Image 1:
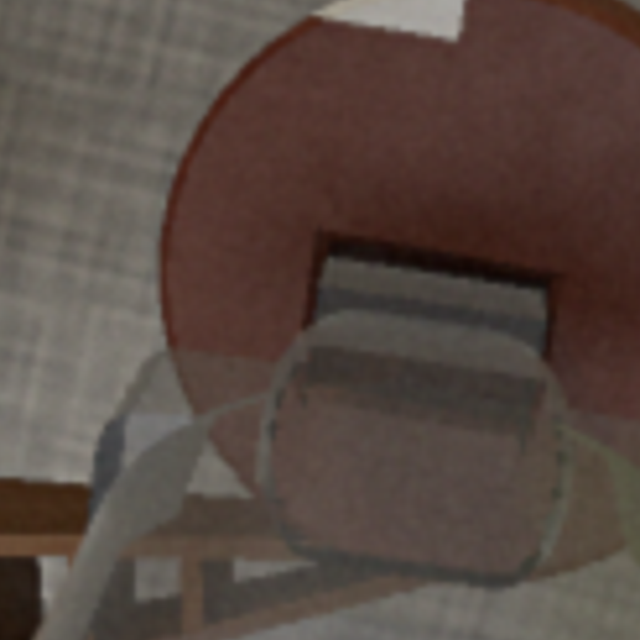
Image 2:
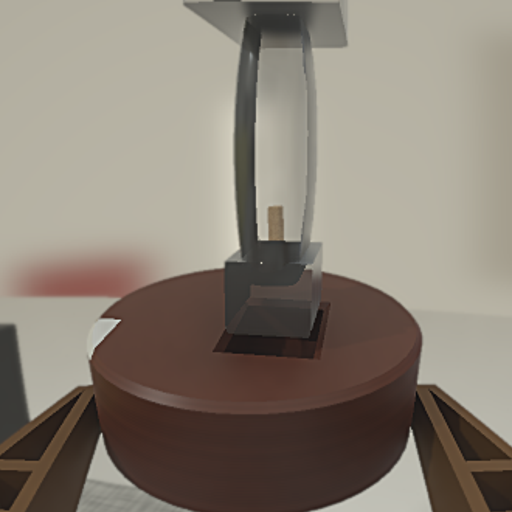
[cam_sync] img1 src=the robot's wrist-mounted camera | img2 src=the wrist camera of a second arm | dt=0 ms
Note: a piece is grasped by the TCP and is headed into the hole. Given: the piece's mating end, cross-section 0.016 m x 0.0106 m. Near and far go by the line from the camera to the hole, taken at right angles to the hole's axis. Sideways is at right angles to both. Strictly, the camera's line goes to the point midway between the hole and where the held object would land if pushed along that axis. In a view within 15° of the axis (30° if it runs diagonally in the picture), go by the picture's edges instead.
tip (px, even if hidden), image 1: (424, 339)
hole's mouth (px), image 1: (425, 336)
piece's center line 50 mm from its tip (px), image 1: (406, 602)
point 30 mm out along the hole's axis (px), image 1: (363, 461)
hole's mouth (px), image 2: (277, 324)
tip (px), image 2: (277, 317)
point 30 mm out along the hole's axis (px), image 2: (277, 99)
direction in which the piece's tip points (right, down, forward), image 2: [-0.01, 0.91, 0.41]
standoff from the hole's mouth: 1.0 mm
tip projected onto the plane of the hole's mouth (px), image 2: (277, 324)
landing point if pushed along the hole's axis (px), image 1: (425, 336)

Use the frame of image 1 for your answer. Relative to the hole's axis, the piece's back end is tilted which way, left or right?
right

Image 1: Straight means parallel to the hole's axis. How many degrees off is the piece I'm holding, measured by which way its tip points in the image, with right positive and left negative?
-6°

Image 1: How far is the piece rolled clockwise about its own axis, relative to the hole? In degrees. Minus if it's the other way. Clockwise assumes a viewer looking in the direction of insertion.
0

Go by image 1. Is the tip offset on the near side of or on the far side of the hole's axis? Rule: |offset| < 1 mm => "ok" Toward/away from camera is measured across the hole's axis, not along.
ok
